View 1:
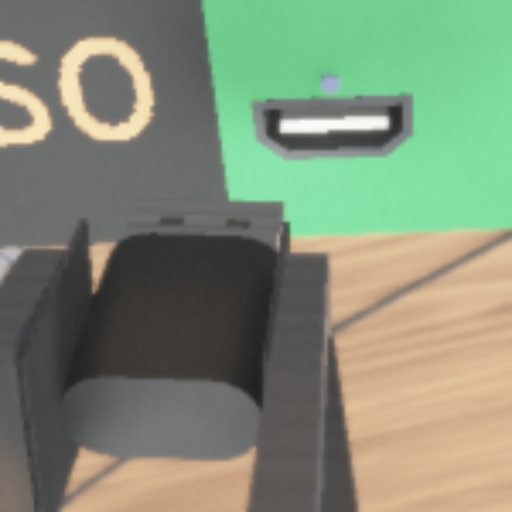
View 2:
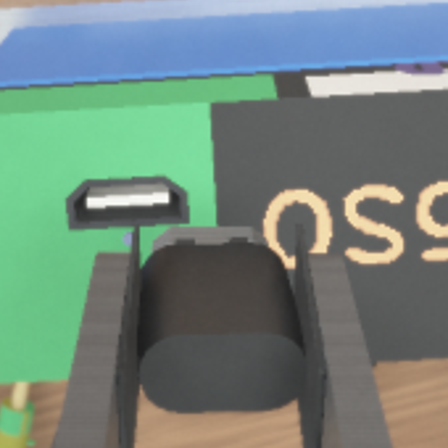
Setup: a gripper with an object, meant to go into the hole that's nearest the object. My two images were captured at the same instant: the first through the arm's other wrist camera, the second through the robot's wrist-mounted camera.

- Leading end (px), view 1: [212, 217]
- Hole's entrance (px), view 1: [333, 128]
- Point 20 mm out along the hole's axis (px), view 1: [328, 233]
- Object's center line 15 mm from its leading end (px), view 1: [189, 311]
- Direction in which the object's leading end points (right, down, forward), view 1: [0.02, -0.60, 0.80]
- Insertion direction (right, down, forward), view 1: [-0.02, -0.60, 0.80]
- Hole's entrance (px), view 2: [127, 202]
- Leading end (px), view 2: [210, 242]
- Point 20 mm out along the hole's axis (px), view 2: [114, 267]
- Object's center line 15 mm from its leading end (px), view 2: [216, 301]
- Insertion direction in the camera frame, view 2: [-0.01, -0.29, 0.96]
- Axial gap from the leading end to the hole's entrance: 15.7 mm
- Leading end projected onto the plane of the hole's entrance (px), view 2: [209, 194]
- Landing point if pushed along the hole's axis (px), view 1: [227, 136]
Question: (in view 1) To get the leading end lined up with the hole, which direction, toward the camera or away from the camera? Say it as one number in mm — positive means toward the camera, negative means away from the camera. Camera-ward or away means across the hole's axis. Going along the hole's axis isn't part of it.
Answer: 2.7
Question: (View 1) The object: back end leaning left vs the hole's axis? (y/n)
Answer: Yes
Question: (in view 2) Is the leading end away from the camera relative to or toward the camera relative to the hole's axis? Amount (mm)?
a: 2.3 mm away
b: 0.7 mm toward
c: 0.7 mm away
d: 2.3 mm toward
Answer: d
